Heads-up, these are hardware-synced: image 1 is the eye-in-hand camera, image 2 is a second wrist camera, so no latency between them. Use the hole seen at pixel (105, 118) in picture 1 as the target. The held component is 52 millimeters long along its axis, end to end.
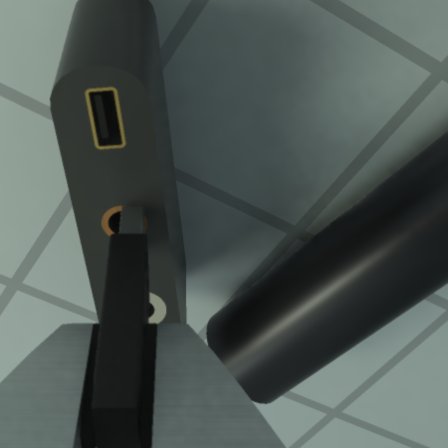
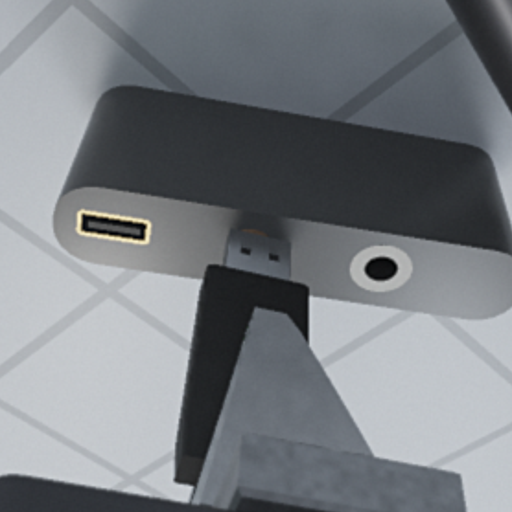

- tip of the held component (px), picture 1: [133, 228]
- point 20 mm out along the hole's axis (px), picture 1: [96, 182]
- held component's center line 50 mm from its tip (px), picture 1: [117, 434]
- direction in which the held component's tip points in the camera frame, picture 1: [0.00, -0.60, 0.80]
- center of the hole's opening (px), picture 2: [113, 227]
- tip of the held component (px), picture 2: [258, 243]
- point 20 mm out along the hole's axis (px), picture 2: [91, 302]
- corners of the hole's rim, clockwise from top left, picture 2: [81, 212], [147, 222], [145, 241], [80, 231]
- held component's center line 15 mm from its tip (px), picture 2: [253, 298]
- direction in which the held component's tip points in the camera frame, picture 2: [0.00, -0.60, 0.80]
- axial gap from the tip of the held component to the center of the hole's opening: 0 mm
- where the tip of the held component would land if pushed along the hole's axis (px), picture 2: [258, 242]
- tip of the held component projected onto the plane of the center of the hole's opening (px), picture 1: [133, 227]
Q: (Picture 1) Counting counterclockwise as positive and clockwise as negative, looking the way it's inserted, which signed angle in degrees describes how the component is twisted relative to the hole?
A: -5°
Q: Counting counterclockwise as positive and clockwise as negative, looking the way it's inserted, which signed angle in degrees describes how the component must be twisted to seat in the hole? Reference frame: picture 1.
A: 5°
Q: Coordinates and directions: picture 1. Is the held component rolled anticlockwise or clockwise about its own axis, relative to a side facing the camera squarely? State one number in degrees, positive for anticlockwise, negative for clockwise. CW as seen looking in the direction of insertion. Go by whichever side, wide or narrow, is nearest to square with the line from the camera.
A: 6
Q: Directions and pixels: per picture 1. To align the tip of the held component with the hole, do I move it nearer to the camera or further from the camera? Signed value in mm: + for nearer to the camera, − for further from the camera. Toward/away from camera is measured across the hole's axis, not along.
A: 26
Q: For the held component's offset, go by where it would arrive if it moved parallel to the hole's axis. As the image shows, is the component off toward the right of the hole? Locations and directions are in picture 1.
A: Yes
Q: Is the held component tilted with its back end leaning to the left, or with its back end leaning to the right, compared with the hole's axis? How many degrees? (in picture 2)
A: 0 degrees
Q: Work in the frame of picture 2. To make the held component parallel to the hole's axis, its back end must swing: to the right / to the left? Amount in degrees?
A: 0 degrees
